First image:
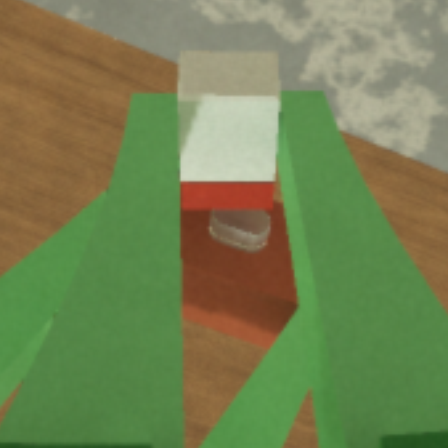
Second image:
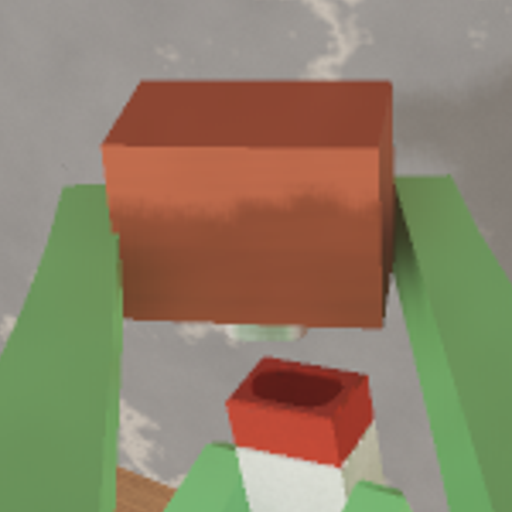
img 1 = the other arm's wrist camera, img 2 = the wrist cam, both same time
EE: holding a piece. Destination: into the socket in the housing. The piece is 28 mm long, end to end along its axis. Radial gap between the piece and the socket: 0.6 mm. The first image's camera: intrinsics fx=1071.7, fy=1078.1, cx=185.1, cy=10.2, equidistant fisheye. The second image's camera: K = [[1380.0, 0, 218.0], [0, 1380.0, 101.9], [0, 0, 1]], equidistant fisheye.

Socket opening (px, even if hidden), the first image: [227, 186]
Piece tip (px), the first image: [241, 215]
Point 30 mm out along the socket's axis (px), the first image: [226, 281]
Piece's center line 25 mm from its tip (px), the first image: [228, 282]
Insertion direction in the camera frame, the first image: [-0.02, -0.71, -0.70]
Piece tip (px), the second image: [266, 328]
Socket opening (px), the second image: [295, 386]
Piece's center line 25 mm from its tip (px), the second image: [253, 136]
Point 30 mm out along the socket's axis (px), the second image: [253, 168]
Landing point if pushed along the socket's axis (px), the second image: [277, 383]
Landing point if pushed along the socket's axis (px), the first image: [242, 187]

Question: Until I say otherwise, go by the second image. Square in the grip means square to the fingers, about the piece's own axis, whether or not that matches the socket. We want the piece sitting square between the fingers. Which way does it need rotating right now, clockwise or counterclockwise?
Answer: It needs rotating counterclockwise, by 13°.

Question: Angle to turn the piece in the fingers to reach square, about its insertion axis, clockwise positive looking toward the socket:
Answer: -13°

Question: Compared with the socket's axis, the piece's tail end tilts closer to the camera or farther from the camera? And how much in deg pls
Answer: Farther, 1°

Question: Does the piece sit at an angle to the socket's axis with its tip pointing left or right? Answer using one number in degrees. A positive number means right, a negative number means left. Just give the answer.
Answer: -6

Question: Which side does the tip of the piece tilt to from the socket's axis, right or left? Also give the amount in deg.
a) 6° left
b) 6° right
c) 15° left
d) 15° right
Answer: a

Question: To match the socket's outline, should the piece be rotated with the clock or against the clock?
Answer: with

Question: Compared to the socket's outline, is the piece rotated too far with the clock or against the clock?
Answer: against

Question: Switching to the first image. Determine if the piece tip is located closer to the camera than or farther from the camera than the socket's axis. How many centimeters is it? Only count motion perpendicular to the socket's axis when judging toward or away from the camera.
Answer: Closer, 0.01 cm
